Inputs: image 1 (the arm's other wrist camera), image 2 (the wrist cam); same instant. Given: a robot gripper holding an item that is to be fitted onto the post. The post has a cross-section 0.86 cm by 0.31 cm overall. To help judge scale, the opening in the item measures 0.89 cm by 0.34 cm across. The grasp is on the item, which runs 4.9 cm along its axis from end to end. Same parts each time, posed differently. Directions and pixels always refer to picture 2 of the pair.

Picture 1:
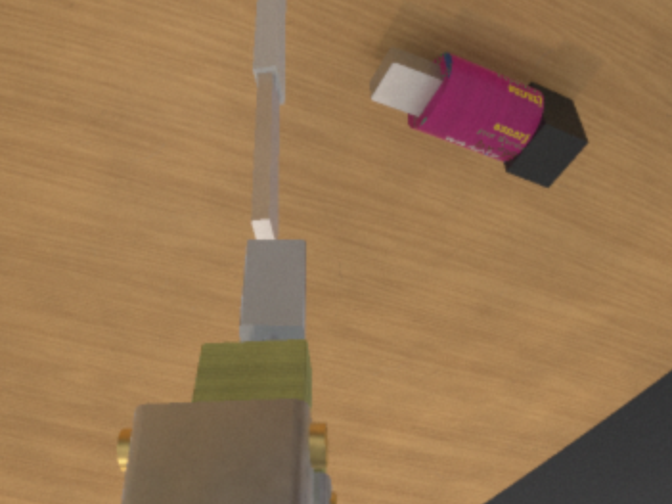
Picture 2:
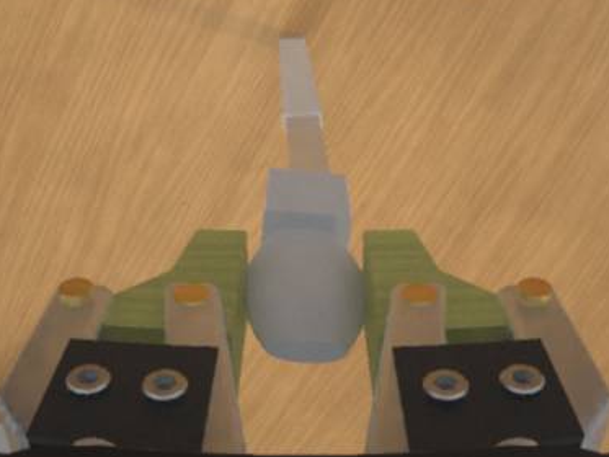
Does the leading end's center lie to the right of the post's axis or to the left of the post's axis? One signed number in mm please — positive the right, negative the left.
-1.3

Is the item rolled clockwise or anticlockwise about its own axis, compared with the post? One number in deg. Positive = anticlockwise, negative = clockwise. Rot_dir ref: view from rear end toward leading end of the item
-8

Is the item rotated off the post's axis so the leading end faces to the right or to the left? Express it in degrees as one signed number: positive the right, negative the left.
3

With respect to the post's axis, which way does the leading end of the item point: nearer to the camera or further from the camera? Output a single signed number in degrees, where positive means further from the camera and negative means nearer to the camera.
-2

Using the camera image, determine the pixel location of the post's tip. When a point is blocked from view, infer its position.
[311, 186]

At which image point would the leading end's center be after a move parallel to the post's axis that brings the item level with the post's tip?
[303, 174]

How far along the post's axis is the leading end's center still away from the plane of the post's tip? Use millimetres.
9.2 mm

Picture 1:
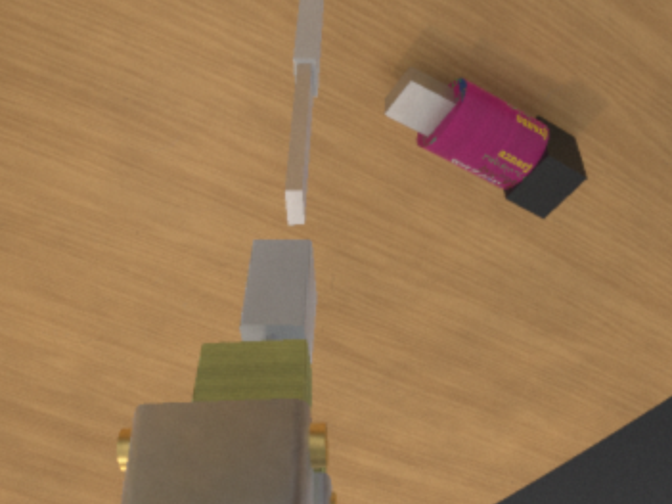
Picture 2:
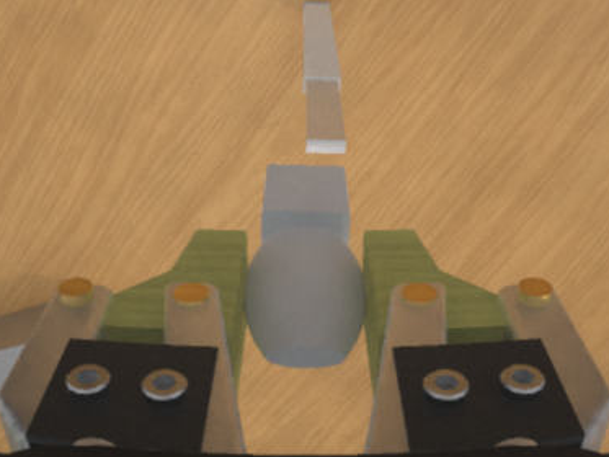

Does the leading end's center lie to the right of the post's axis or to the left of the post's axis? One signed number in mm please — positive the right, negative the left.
-4.5

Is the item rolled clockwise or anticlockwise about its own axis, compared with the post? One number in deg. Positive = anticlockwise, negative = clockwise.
1

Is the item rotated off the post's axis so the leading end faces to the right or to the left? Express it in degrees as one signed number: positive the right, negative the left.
0

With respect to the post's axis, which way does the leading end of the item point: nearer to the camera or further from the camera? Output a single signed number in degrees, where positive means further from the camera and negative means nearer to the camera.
-2

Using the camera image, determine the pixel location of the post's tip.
[326, 146]

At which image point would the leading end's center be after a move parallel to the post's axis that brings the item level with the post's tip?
[305, 146]

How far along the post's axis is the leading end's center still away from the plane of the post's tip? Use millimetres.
19.8 mm

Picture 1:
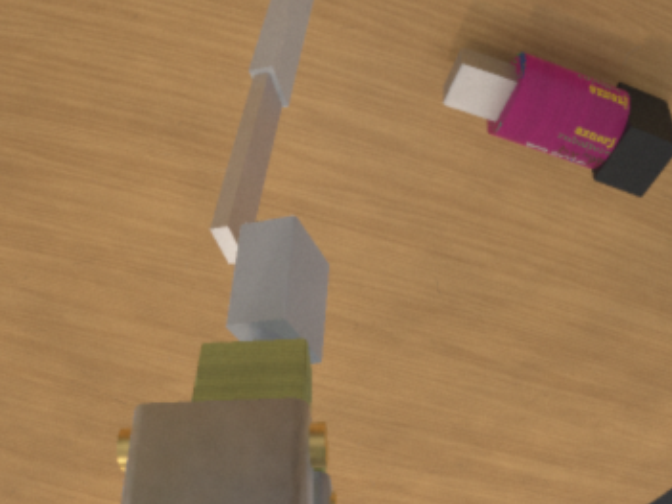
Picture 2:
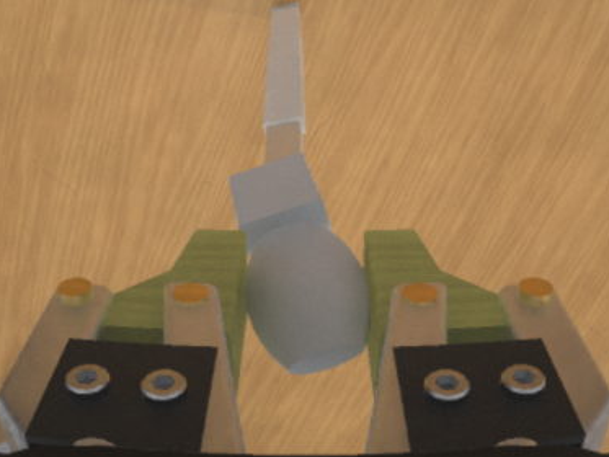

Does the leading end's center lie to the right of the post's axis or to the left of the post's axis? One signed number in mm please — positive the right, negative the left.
-2.5

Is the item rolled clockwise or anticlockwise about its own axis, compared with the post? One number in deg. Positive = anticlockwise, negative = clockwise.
4

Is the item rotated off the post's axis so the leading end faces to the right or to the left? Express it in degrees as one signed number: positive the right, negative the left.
-10

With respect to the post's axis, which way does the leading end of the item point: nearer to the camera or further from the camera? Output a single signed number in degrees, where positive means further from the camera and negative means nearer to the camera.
2

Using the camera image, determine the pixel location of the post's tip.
[283, 223]

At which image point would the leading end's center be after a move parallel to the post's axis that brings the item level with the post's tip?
[271, 180]

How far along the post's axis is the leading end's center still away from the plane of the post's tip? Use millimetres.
1.5 mm
